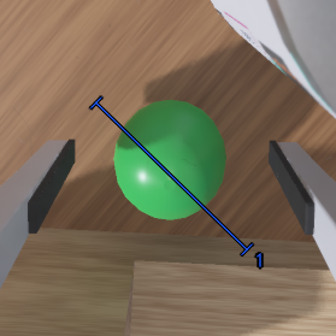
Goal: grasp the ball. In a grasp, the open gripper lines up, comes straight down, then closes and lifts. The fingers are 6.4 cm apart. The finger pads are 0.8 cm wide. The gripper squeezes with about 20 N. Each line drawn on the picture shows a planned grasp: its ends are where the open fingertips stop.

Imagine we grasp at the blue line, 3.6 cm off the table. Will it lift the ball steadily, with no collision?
No.
